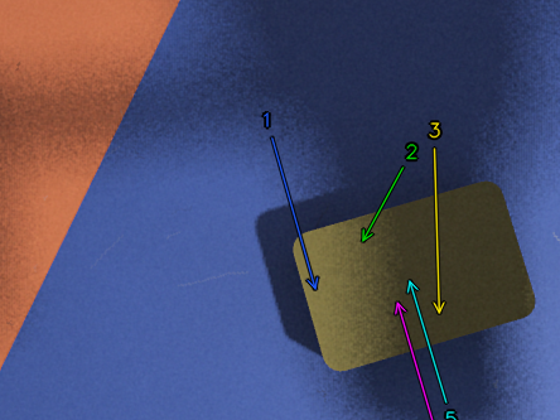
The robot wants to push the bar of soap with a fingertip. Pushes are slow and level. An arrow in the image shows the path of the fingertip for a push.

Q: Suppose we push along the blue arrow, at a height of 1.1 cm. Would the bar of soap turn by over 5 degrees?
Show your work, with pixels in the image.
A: The push goes from (272, 137) to (315, 288).
In the image, it goes mostly down.
The center of mass is at (410, 274).
The push's line passes left of the center of mass.
Pushing down, left of the center of mass, turns it counterclockwise.
Answer: Yes
